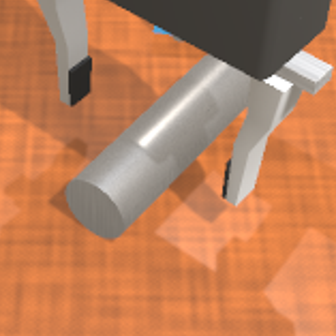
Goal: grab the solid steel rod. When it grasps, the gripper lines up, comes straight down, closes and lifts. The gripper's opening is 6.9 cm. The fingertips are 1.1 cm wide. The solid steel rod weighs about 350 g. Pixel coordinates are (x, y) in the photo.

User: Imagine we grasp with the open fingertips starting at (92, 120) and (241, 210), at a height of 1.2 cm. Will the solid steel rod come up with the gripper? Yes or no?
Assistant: Yes
